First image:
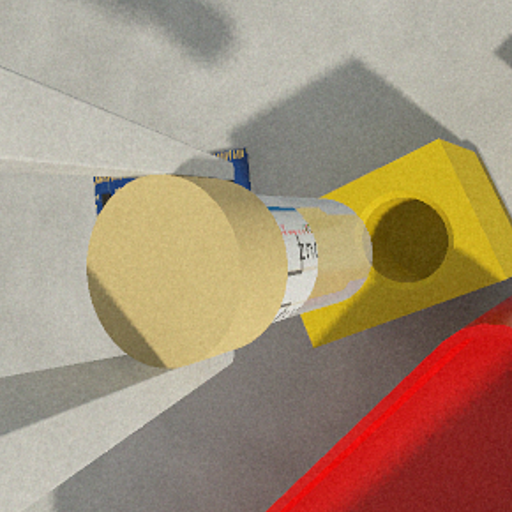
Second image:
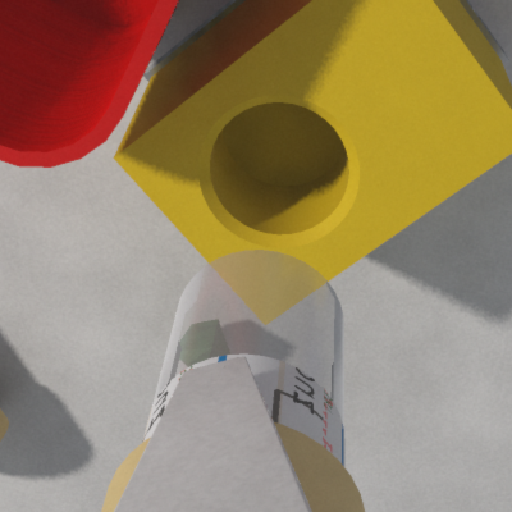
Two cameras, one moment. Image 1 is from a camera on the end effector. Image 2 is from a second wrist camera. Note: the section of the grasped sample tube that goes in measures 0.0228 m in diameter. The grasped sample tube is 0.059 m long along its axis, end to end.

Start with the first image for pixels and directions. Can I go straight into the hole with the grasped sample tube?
Yes. It's lined up and straight, so slide it straight in.
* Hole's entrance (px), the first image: (401, 240)
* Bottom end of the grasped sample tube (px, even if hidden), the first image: (322, 251)
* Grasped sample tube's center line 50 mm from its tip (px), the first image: (192, 266)
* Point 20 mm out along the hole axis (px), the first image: (379, 242)
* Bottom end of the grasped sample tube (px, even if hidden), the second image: (260, 323)
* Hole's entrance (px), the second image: (279, 174)
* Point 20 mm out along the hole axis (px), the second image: (273, 218)
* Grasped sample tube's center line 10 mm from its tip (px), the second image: (256, 359)
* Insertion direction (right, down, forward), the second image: [0.01, -0.50, 0.87]
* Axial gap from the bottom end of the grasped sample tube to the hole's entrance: 57.1 mm
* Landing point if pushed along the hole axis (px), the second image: (279, 171)
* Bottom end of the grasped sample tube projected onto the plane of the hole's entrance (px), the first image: (401, 241)

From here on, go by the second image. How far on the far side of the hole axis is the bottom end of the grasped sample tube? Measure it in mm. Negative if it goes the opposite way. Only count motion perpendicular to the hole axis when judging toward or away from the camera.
-0.4
